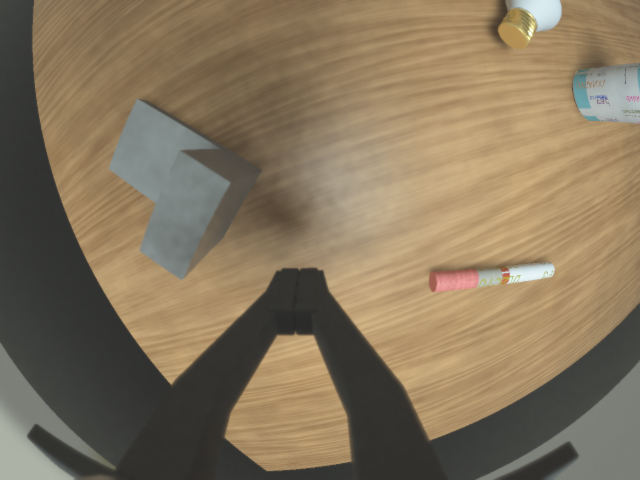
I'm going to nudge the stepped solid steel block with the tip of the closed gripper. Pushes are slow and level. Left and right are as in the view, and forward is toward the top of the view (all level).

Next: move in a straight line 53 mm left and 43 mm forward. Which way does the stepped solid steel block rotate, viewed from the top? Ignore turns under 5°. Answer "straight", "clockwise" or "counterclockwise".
counterclockwise

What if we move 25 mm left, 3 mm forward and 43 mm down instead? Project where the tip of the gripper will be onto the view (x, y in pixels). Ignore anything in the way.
(266, 244)

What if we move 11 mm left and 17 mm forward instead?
(276, 248)

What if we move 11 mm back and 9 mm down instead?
(301, 288)

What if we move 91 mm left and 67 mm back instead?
(175, 358)
